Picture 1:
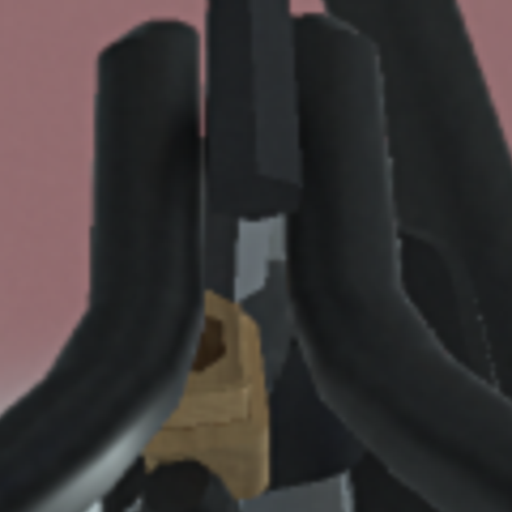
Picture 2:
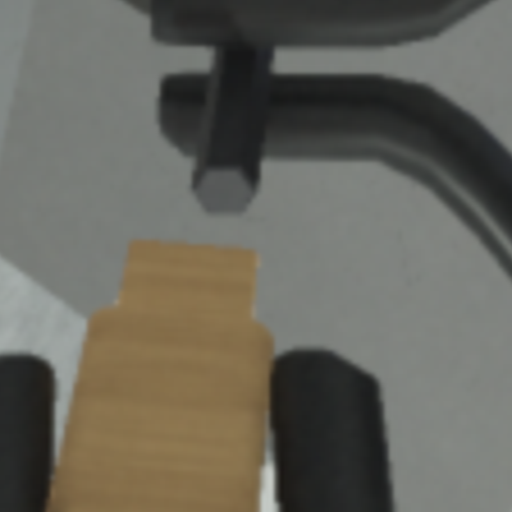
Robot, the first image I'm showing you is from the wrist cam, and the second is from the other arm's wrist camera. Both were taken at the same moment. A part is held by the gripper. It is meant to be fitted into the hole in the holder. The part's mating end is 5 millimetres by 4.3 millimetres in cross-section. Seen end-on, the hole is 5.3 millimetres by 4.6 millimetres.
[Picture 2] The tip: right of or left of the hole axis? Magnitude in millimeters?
Right, 1.2 mm
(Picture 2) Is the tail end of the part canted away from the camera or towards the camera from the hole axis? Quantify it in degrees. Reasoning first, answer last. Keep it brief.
Tip at [223, 192]
20 mm back along its center line: [244, 52]
If it were straight, that would be at [244, 42]
The difference has a component of 9.6 px away from the camera
At about 10.38 px/mm, that's 9.6 / 10.38 = 0.9 mm
Its tail end leans asin(0.9 / 20) = 3° that way, so its tip points towards the camera
Answer: Away, 3°
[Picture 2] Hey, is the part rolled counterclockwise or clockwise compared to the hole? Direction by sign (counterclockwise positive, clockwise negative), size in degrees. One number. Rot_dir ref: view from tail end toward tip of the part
-5
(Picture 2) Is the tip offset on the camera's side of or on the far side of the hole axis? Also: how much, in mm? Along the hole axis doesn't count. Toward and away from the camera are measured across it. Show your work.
Picture 2: tip at [223, 192], hole at [192, 284]
Picture 1: tip at [233, 271], hole at [195, 341]
Let g be the gap along the axis, d the offset away from picture 2's camera, and s the offset to the right in picture 2
s ≈ 1.2 mm
In picture 2 it looks 6.9 mm out along the axis: 0.66 g - 0.75 d + 0.01 s = 6.9
In picture 1 it looks 3.1 mm across the axis (right is positive): 1.0 d + 0.07 s = 3.1
Solving: g = 13.9 mm, d = 3.0 mm
Answer: Far side, 3.0 mm
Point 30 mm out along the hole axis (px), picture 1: [175, 149]
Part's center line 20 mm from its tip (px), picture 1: [241, 125]
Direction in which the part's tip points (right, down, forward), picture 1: [-0.06, 0.60, 0.80]
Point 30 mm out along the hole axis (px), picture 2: [230, 33]
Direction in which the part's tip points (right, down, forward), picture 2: [-0.10, 0.61, -0.79]
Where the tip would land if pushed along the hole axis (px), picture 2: [206, 321]
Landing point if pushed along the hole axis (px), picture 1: [236, 348]
